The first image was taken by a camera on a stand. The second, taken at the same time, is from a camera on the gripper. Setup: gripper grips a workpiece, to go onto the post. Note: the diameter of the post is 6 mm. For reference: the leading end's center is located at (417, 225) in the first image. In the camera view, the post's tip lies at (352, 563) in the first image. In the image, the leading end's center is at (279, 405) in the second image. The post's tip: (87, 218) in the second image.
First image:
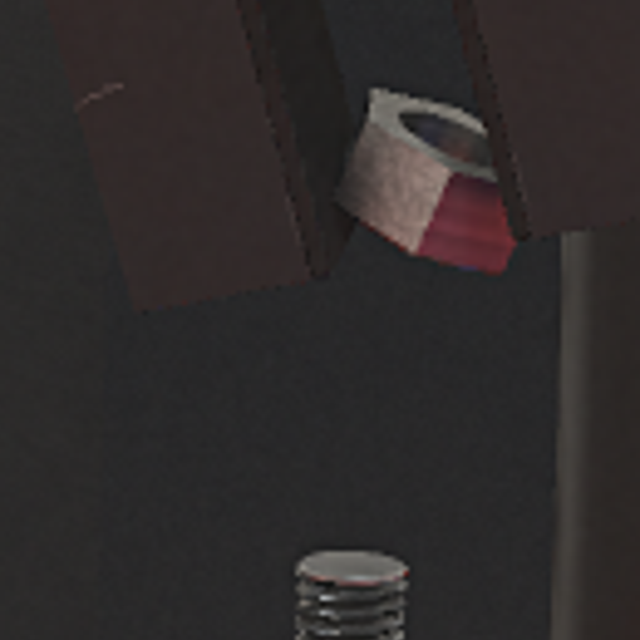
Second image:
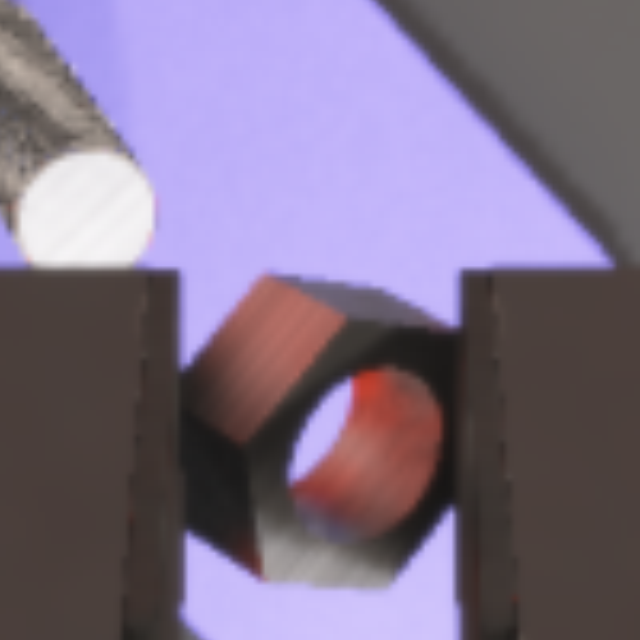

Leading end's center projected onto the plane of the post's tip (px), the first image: (402, 573)

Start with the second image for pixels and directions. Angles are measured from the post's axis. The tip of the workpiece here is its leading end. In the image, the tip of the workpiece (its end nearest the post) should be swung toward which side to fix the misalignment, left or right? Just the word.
right

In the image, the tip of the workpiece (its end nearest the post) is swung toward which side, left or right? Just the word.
left
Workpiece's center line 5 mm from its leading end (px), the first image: (454, 141)
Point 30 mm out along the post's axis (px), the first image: (375, 4)

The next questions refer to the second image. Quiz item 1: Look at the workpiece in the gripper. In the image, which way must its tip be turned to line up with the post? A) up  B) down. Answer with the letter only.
B

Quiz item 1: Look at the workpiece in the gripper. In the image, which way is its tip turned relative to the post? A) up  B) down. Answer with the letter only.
A
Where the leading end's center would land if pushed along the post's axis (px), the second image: (160, 235)
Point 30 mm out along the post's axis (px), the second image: (277, 511)

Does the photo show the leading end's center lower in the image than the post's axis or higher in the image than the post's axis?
Lower
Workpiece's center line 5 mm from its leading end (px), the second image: (365, 456)

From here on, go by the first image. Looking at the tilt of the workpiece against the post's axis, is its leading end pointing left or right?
Left

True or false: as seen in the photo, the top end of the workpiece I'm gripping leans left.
False
